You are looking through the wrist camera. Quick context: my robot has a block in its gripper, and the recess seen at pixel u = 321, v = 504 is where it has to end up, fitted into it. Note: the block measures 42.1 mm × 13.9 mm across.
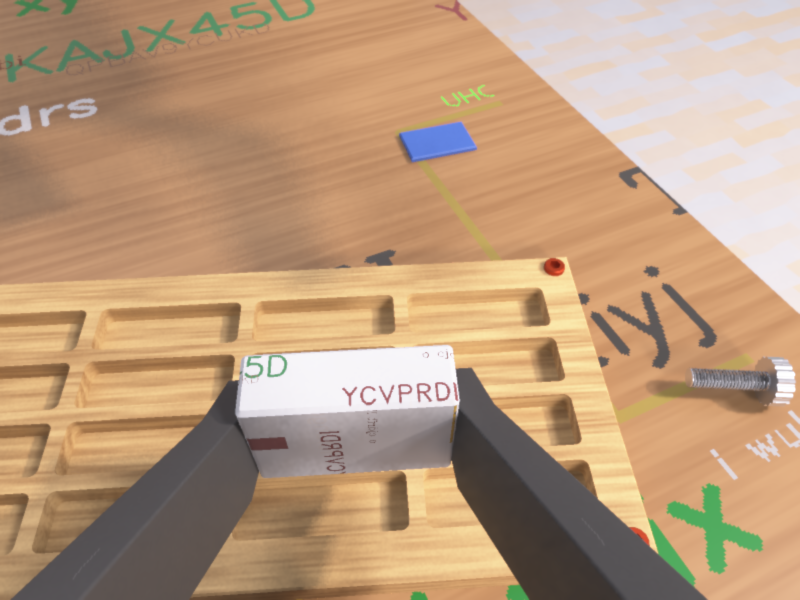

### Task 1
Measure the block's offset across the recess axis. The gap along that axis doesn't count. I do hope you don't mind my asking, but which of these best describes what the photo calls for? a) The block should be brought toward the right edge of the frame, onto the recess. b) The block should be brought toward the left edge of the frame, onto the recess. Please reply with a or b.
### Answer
b
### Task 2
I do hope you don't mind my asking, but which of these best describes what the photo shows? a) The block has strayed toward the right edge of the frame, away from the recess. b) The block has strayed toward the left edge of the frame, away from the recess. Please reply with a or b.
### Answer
a
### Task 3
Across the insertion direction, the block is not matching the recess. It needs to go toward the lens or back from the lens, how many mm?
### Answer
Toward the lens, 1.2 mm.
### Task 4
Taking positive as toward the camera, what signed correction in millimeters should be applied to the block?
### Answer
+1.2 mm
